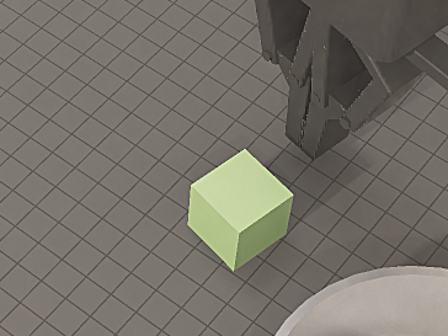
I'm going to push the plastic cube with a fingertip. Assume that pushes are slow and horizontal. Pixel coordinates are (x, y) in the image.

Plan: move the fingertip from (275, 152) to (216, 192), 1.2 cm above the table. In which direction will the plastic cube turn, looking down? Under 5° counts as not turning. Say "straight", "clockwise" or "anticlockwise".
anticlockwise
